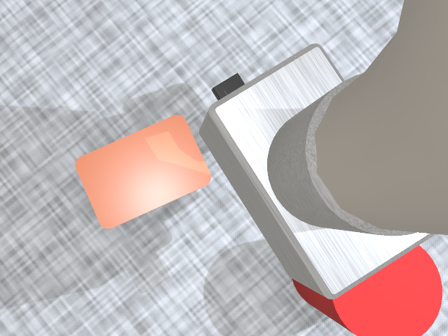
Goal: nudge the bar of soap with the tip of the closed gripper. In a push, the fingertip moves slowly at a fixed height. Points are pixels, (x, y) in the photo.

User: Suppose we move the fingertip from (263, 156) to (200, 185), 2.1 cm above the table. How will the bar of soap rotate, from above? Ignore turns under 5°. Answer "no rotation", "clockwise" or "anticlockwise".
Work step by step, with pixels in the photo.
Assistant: In the photo, it goes mostly left.
The center of mass is at (143, 172).
The push's line passes below the center of mass.
Pushing left, below the center of mass, turns it clockwise.
Answer: clockwise
